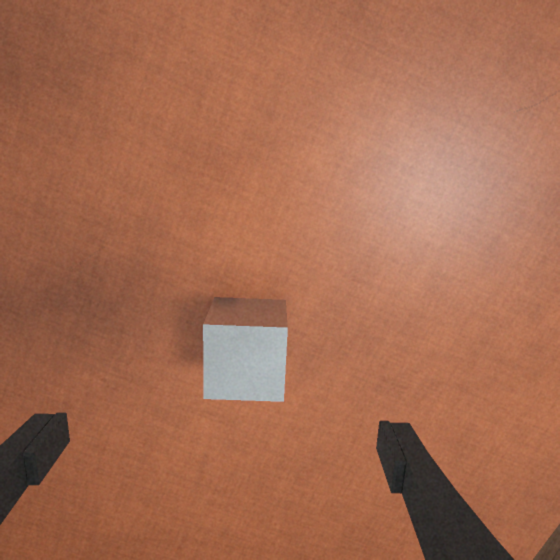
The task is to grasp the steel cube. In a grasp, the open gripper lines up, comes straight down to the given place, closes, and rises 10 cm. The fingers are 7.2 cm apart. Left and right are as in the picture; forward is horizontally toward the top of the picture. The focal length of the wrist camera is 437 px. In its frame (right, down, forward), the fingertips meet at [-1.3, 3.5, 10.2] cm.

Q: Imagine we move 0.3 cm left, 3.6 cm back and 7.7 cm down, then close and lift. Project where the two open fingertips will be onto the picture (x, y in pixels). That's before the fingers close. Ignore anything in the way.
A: [155, 388] and [324, 392]

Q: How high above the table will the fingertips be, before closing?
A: 1.9 cm

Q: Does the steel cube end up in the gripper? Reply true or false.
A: false
